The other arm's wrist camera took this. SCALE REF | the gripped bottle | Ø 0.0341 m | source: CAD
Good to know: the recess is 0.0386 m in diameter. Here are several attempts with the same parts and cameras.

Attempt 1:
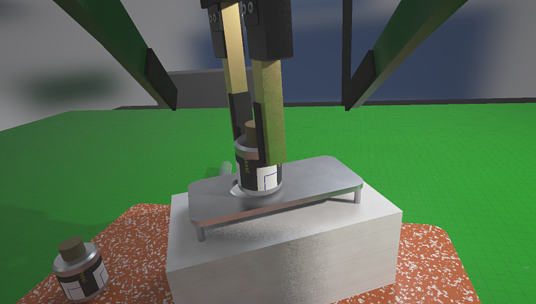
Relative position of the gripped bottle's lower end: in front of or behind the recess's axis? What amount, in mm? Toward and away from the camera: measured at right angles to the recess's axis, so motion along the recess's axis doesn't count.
In front, 3.7 mm
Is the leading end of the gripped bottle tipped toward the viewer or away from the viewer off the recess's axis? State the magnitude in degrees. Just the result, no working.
Away, 4°
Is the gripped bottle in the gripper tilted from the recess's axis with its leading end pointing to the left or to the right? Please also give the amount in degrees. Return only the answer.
Left, 3°
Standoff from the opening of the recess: 1.4 mm

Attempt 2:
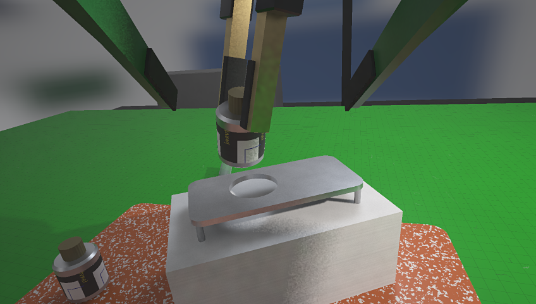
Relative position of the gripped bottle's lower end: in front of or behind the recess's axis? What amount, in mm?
In front, 2.0 mm
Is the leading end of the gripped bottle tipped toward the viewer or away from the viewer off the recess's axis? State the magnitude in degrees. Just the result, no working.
Away, 16°
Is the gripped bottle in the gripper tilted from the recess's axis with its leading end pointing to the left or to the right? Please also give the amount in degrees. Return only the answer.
Left, 6°
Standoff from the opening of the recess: 27.8 mm

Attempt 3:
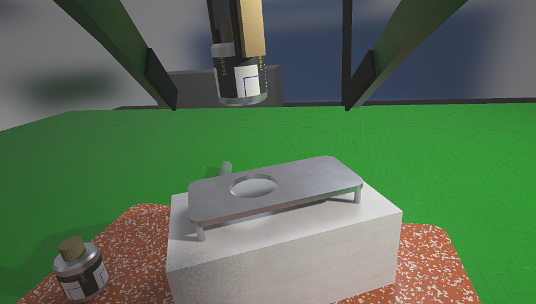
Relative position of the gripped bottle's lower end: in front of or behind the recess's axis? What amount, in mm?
0.0 mm
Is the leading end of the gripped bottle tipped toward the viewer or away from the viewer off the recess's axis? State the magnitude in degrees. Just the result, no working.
0°
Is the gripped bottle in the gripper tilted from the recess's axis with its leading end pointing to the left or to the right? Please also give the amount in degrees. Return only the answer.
0°
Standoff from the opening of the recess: 67.3 mm

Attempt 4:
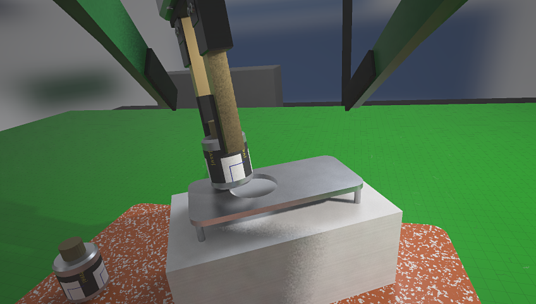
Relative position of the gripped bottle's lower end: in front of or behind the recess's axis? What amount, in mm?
Behind, 5.0 mm
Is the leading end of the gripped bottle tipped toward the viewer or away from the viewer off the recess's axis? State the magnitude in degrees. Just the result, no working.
Toward, 9°
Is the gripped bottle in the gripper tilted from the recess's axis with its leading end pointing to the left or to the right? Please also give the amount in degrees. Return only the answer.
Right, 4°
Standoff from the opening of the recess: 2.7 mm

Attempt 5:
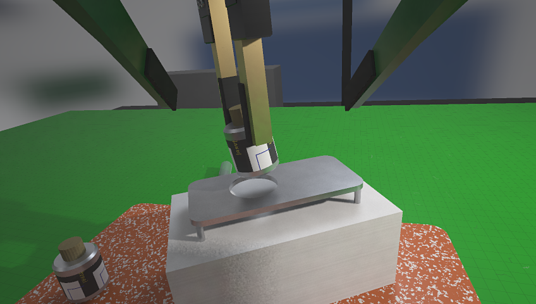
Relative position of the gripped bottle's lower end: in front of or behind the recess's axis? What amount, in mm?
Behind, 1.7 mm
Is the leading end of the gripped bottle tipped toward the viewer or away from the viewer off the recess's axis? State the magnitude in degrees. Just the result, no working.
Toward, 2°
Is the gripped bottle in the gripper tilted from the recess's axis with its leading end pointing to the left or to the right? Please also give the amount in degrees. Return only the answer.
Right, 9°
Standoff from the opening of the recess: 12.9 mm

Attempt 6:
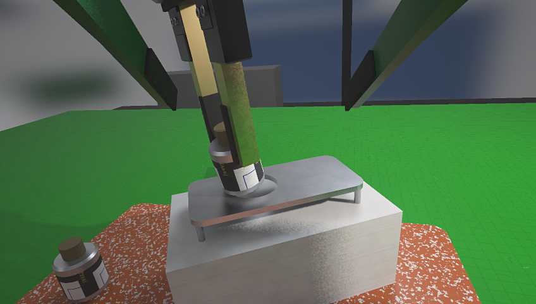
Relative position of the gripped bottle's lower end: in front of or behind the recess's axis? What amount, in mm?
In front, 0.2 mm
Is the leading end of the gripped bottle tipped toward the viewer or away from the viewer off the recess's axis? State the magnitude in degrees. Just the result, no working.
Away, 8°
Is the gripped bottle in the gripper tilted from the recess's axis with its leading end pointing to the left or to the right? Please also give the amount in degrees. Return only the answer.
Right, 8°
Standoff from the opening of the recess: 3.1 mm
